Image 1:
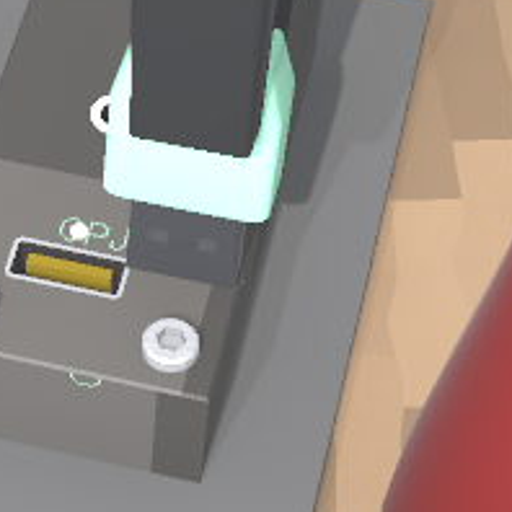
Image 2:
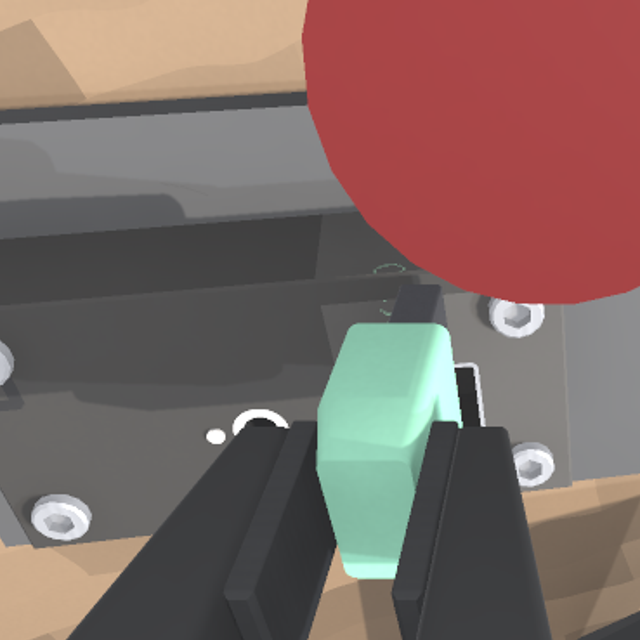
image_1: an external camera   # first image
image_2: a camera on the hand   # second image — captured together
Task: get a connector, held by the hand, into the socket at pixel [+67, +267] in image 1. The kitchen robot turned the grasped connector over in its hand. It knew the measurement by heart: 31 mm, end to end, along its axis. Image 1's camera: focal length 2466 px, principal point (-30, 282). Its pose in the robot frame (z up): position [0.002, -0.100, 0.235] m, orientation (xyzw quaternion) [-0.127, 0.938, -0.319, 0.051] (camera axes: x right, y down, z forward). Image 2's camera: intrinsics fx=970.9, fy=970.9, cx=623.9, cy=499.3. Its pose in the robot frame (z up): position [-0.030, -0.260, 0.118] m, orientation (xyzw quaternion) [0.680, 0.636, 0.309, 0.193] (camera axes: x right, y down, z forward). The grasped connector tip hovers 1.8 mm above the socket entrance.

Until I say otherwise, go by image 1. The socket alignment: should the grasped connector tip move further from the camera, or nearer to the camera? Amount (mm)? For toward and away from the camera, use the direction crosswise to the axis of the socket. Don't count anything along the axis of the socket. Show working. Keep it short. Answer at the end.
Image 1: leading end at (182, 266), socket at (67, 267)
Image 2: leading end at (428, 331), socket at (459, 409)
Let g be the gap along the axis, d the offset away from image 1's camera, and s the offset to the right in image 1
s ≈ 12.6 mm
In image 1 it looks 0.5 mm out along the axis: 0.62 g + 0.79 d - 0.03 s = 0.5
In image 2 it looks -2.6 mm across the axis (right is positive): -0.97 d - 0.23 s = -2.6
Solving: g = 1.8 mm, d = -0.3 mm
Final answer: 0.3 mm further
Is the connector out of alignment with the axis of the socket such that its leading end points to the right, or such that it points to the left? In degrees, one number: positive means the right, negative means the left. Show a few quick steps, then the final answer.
Leading end at (182, 266)
10 mm back along its center line: (190, 196)
If it were straight, that would be at (188, 208)
The difference has a component of 2.3 px to the right
At about 9.43 px/mm, that's 2.3 / 9.43 = 0.2 mm
Its rear end leans asin(0.2 / 10) = 1° that way, so its leading end points to the left
Final answer: -1
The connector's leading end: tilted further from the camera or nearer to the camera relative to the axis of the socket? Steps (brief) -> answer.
Leading end at (182, 266)
10 mm back along its center line: (190, 196)
If it were straight, that would be at (188, 208)
The difference has a component of 12.6 px further from the camera
At about 7.24 px/mm, that's 12.6 / 7.24 = 1.7 mm
Its rear end leans asin(1.7 / 10) = 10° that way, so its leading end points nearer to the camera
Final answer: Nearer
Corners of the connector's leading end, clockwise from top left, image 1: (134, 242), (240, 263), (232, 290), (124, 268)
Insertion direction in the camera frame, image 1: [0.01, 0.61, 0.79]
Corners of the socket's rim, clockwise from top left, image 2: (432, 369), (473, 365), (483, 447), (445, 451)
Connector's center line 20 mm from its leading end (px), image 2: (397, 444)
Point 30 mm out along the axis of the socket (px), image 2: (474, 587)
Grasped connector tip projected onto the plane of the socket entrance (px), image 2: (428, 322)
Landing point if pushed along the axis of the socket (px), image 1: (182, 276)
